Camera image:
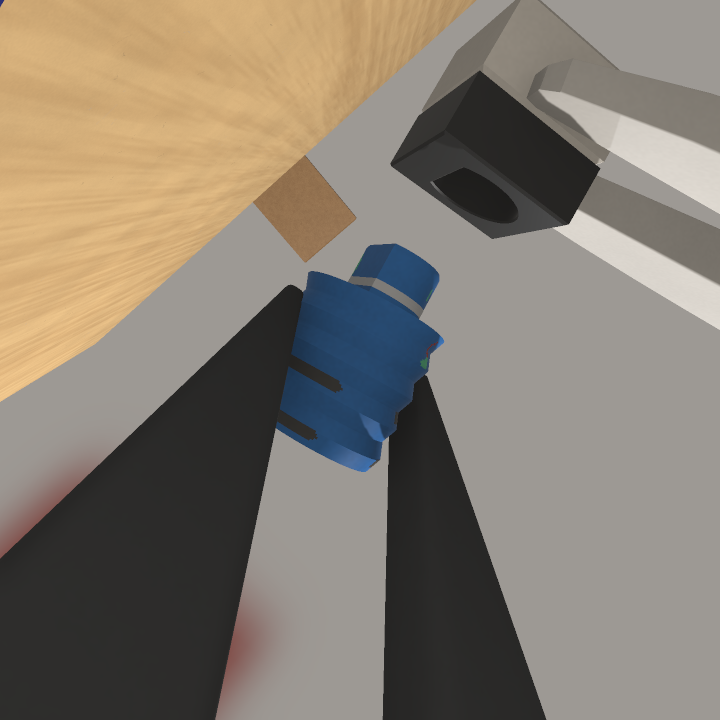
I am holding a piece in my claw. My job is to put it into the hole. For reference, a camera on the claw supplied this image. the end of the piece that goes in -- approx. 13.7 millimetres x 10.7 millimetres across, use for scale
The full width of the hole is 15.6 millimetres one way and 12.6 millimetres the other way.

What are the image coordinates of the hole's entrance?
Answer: [471, 193]
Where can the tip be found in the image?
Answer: [401, 256]
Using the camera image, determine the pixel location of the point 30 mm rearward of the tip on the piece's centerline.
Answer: [306, 429]
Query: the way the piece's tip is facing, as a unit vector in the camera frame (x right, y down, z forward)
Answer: [0.48, -0.88, 0.04]
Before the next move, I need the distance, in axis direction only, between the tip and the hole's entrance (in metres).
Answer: 0.0141 m
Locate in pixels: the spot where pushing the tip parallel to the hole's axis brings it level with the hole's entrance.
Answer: [447, 178]
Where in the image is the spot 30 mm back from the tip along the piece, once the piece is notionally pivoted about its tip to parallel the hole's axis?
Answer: [302, 427]
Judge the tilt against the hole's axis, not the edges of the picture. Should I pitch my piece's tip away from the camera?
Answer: Yes.
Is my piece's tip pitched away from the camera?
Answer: No.
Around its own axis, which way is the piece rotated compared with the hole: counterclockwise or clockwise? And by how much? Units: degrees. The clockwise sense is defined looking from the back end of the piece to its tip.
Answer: clockwise, 5°
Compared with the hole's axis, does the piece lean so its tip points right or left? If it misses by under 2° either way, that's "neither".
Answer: neither
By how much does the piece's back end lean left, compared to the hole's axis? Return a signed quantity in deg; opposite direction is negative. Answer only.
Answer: -1
